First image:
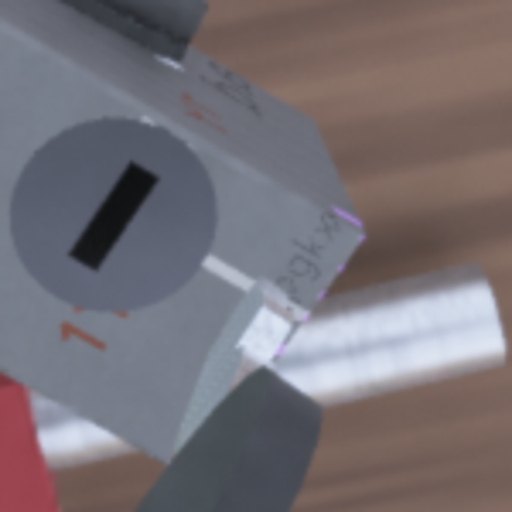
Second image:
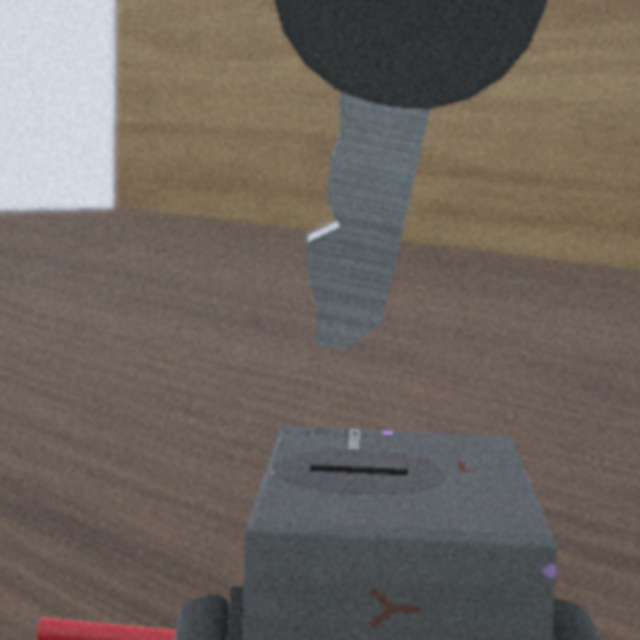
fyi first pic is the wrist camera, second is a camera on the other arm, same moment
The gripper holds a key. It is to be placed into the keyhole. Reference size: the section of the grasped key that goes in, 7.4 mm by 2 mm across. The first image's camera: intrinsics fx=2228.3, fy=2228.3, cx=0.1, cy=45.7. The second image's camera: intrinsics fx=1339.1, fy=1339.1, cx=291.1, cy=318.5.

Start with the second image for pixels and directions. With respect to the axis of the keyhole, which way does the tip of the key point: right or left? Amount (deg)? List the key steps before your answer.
Tip at x=330, y=342
20 mm back along its center line: x=381, y=107
If it were straight, that would be at x=339, y=97
The difference has a component of 42.1 px right
At about 12.7 px/mm, that's 42.1 / 12.7 = 3.3 mm
Its rear end leans asin(3.3 / 20) = 9° that way, so its tip points left
=> 9° left

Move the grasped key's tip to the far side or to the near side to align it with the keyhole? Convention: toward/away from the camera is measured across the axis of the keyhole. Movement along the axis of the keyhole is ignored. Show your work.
The second image: tip at x=330, y=342, keyhole at x=359, y=470
The first image: tip at x=264, y=298, keyhole at x=113, y=216
Let g be the gap along the axis, d the offset away from the second image's camera, and s the offset to the right in the second image
s ≈ -2.7 mm
In the second image it looks 10.4 mm out along the axis: 0.97 g + 0.25 d = 10.4
In the first image it looks 8.2 mm across the axis (right is positive): 0.76 d - 0.65 s = 8.2
Solving: g = 8.5 mm, d = 8.5 mm
=> near side

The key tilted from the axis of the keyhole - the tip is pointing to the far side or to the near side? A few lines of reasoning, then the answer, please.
If it were straight, the key would be seen about 81° from end-on
It's seen about 68° from end-on
Its rear end leans 81 - 68 = 13° to the near side, so its tip points to the far side
=> far side

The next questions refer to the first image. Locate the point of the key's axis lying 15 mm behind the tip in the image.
x=224, y=412

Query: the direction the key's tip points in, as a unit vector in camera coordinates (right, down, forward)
[0.25, -0.32, 0.91]

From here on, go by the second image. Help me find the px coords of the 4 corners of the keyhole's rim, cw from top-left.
x=310, y=464, x=408, y=469, x=408, y=476, x=308, y=472

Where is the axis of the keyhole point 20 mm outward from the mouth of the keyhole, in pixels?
x=369, y=211

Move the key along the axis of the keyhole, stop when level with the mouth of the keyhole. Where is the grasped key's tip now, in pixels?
x=326, y=443

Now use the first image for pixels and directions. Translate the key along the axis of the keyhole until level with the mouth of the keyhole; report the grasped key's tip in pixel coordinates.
x=247, y=245

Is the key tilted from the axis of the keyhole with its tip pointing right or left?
right

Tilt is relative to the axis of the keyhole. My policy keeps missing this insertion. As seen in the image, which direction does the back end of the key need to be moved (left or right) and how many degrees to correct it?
Right, 15 degrees
